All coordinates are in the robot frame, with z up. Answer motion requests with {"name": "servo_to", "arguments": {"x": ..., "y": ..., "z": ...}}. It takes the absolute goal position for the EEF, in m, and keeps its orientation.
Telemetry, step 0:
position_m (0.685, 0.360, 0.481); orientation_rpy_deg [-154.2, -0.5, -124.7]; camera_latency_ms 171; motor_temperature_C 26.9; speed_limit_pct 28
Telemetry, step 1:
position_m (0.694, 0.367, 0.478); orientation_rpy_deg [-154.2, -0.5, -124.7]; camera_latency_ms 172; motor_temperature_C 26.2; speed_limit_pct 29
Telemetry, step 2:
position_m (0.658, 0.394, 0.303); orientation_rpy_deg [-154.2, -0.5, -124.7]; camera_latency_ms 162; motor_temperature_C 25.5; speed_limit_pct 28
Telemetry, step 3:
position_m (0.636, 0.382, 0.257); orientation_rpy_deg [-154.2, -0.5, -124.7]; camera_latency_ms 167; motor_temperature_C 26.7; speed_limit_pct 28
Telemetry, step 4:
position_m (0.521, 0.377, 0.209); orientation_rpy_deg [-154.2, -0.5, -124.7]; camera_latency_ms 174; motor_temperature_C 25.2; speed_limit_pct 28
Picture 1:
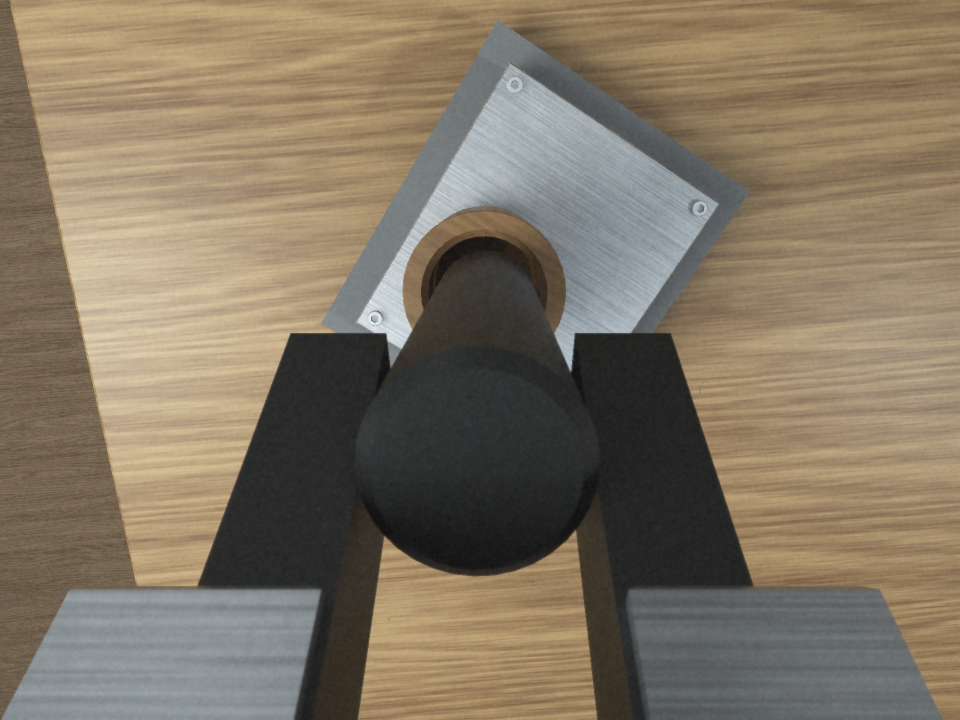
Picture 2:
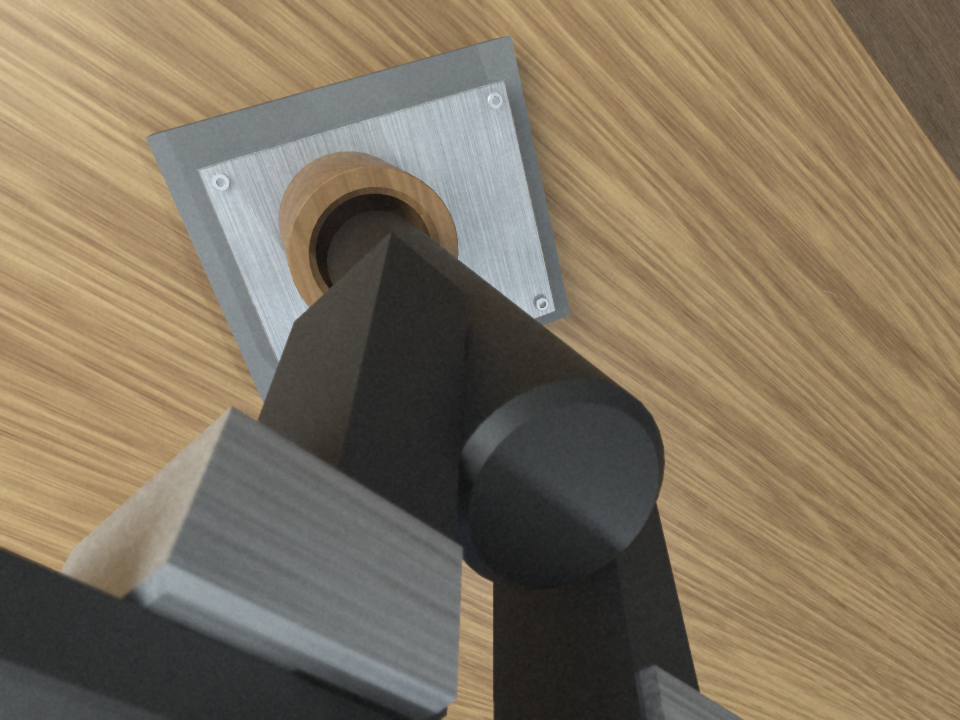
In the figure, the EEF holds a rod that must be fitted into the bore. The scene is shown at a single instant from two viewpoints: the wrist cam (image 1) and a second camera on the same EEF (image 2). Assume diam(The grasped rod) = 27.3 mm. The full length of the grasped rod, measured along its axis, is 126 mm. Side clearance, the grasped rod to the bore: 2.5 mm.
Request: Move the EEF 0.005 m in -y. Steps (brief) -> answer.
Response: Now at (0.521, 0.377, 0.209)
Move by (0.000, -0.005, 0.000)
x: 0.521 + 0.000 = 0.521
y: 0.377 - 0.005 = 0.372
z: 0.209 + 0.000 = 0.209
So: {"name": "servo_to", "arguments": {"x": 0.521, "y": 0.372, "z": 0.209}}
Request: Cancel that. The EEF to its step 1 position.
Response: {"name": "servo_to", "arguments": {"x": 0.694, "y": 0.367, "z": 0.478}}
